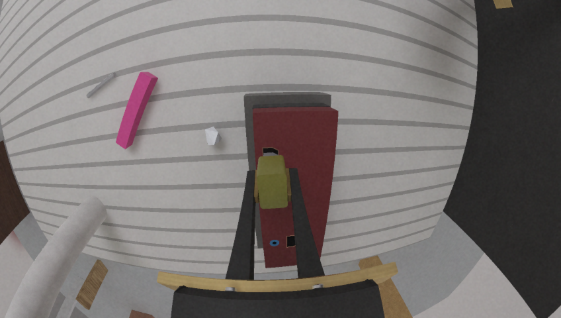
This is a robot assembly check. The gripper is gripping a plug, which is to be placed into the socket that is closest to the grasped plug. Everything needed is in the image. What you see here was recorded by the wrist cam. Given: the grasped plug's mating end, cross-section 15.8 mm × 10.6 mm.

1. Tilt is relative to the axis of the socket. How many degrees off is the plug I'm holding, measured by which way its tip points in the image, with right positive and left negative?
3°
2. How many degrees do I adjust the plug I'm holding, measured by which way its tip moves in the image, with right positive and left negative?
-3°
